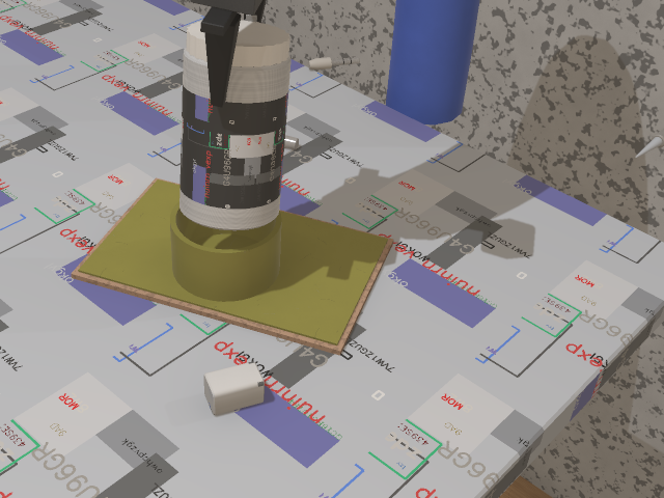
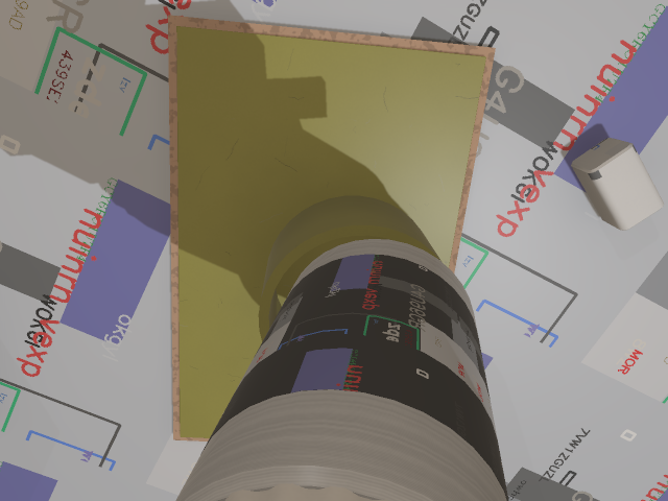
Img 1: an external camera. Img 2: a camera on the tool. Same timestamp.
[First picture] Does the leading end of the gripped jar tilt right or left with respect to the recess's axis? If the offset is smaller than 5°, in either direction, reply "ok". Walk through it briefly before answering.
Leading end at x=229, y=209
50 mm back along its center line: x=233, y=138
If it were straight, that would be at x=229, y=145
The difference has a component of 3.9 px right
At about 1.59 px/mm, that's 3.9 / 1.59 = 2.5 mm
Its back end leans asin(2.5 / 50) = 3° that way, so its leading end points left
=> ok
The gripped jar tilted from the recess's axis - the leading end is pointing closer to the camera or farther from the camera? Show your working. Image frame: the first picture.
If it were straight, the gripped jar would be seen about 53° from end-on
It's seen about 65° from end-on
Its back end leans 65 - 53 = 12° farther from the camera, so its leading end points closer to the camera
=> Closer
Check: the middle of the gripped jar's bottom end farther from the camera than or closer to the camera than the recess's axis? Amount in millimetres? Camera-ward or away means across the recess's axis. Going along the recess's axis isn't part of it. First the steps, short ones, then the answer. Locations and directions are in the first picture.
The first picture: leading end at x=229, y=209, recess at x=226, y=218
The second picture: leading end at x=378, y=325, recess at x=359, y=320
Let g be the gap along the axis, d the offset away from the first picture's camera, and s the offset to the right in the first picture
s ≈ 2.3 mm
In the first picture it looks 5.4 mm out along the axis: 0.8 g + 0.6 d = 5.4
In the second picture it looks 6.3 mm across the axis (right is positive): -0.99 d - 0.13 s = 6.3
Solving: g = 11.7 mm, d = -6.7 mm
=> 6.7 mm closer
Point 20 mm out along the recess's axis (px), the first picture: x=226, y=193
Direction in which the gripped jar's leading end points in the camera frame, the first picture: [-0.10, 0.89, 0.45]
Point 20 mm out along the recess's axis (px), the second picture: x=364, y=348
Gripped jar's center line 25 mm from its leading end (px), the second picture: x=371, y=364
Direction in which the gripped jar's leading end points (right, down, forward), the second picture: [0.16, -0.36, 0.92]
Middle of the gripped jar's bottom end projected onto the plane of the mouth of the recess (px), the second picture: x=374, y=310
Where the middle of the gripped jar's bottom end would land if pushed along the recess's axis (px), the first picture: x=229, y=224
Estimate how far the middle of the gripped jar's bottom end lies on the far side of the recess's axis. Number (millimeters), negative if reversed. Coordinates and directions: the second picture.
-2.9
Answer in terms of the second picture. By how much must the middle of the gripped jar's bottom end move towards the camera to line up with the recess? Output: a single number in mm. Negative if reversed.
-2.9
